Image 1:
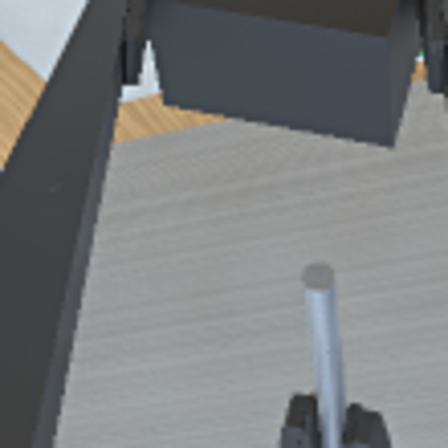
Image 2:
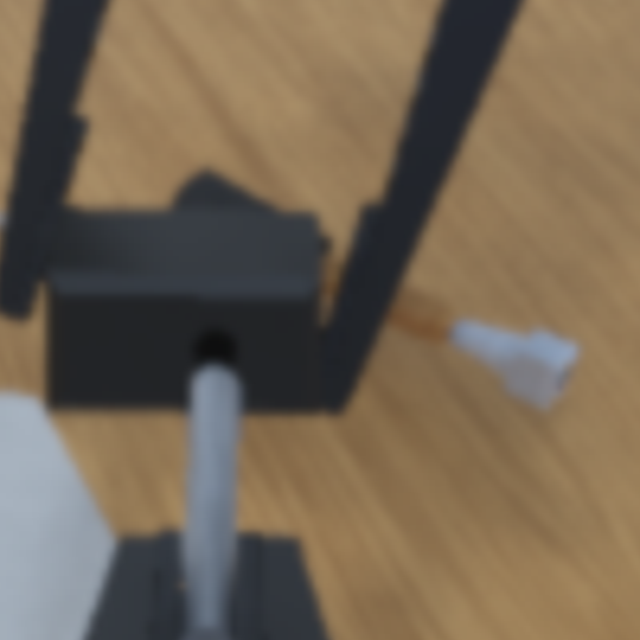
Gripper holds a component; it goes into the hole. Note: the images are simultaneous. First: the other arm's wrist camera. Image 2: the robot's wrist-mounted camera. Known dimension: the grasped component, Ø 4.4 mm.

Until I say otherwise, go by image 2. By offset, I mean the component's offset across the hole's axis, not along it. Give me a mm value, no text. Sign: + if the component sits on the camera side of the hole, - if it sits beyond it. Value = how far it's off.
8

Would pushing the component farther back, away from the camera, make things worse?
No

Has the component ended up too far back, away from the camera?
No
